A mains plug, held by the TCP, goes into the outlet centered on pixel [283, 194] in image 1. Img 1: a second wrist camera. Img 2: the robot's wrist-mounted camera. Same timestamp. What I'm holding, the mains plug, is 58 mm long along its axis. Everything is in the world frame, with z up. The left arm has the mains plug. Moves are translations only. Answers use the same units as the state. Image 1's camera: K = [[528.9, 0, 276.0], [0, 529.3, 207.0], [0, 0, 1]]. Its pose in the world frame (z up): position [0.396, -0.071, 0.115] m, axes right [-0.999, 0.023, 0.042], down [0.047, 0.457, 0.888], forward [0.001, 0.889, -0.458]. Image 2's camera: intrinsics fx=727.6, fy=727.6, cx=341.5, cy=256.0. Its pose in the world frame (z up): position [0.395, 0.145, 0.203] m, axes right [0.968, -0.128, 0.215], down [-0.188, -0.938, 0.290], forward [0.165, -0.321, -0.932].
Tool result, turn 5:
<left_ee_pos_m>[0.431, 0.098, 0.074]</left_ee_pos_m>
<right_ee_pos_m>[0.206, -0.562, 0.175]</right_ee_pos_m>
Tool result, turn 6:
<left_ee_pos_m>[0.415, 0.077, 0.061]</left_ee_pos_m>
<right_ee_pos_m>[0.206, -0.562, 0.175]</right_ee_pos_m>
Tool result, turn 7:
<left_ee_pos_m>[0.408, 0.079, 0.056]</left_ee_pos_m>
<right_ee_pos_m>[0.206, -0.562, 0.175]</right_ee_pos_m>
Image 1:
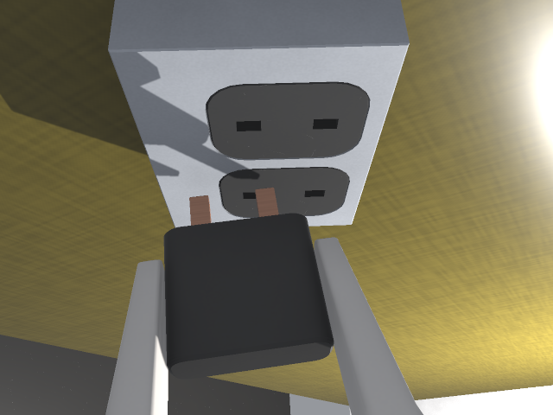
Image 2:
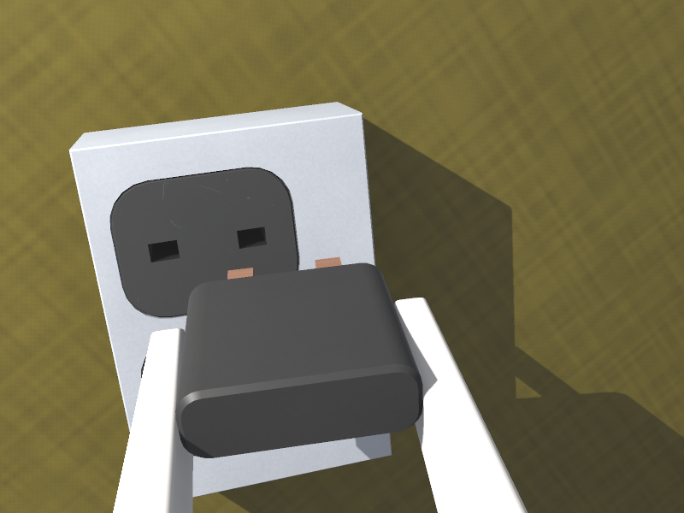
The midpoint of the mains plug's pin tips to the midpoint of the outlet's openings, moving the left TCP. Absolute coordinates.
[0.390, 0.088, 0.052]
